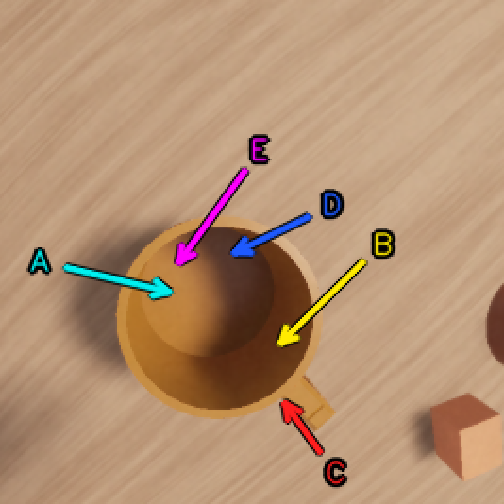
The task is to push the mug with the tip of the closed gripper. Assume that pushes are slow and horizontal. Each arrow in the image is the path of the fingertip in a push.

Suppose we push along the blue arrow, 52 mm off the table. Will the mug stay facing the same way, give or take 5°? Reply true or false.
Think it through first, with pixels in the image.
The push goes from (308, 216) to (234, 252).
In the image, it goes mostly left.
The center of mass is at (222, 310). Projected to the push's height, it's at (226, 319).
The push's line passes above the center of mass.
Pushing left, above the center of mass, turns it counterclockwise.
Answer: false
